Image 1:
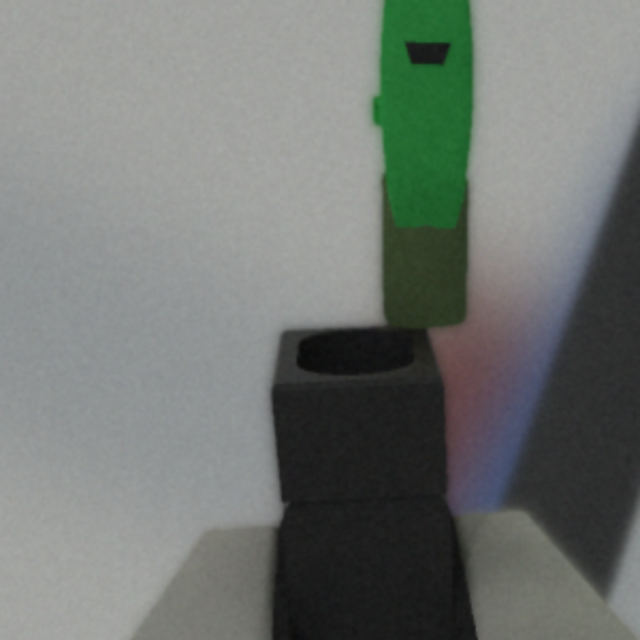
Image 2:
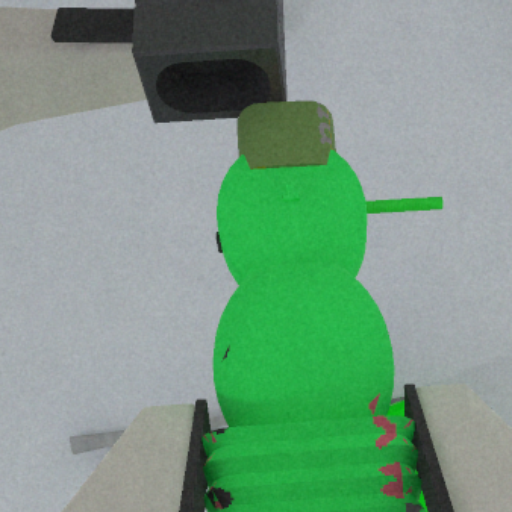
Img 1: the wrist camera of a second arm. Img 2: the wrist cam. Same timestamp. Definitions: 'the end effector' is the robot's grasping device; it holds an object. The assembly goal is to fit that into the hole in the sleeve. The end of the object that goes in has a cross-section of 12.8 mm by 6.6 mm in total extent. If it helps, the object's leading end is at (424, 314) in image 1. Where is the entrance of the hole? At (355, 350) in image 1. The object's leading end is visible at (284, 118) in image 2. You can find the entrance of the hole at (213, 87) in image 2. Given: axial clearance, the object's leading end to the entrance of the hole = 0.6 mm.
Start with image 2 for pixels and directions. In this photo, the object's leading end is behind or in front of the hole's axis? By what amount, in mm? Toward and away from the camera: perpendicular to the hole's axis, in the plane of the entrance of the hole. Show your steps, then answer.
Image 2: tip at (284, 118), hole at (213, 87)
Image 1: tip at (424, 314), hole at (355, 350)
Let g be the gap along the axis, d the offset away from image 2's camera, and s the offset to the right in image 2
s ≈ 9.2 mm
In image 2 it looks 3.4 mm out along the axis: 0.69 g + 0.72 d - 0.04 s = 3.4
In image 1 it looks 2.5 mm out along the axis: 0.97 g - 0.03 d + 0.22 s = 2.5
Solving: g = 0.6 mm, d = 4.6 mm
Answer: Behind, 4.6 mm
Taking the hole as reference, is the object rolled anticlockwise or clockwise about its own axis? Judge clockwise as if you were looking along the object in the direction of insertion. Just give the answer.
Clockwise
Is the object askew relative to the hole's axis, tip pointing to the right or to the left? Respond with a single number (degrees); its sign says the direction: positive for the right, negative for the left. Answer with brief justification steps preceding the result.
Tip at (284, 118)
50 mm back along its center line: (311, 467)
If it were straight, that would be at (298, 460)
The difference has a component of 13.8 px to the right
At about 8.93 px/mm, that's 13.8 / 8.93 = 1.5 mm
Its rear end leans asin(1.5 / 50) = 2° that way, so its tip points to the left
Answer: -2
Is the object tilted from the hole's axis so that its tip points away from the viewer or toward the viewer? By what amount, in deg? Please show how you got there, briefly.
Tip at (284, 118)
50 mm back along its center line: (311, 467)
If it were straight, that would be at (298, 460)
The difference has a component of 8.3 px away from the viewer
At about 3.67 px/mm, that's 8.3 / 3.67 = 2.3 mm
Its rear end leans asin(2.3 / 50) = 3° that way, so its tip points toward the viewer
Answer: Toward, 3 degrees
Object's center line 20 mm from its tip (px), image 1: (425, 35)
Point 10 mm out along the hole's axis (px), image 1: (345, 207)
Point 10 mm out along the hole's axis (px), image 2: (213, 147)
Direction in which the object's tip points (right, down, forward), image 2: [-0.10, -0.92, 0.37]
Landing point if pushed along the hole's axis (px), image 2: (284, 115)
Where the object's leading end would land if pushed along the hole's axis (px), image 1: (424, 322)
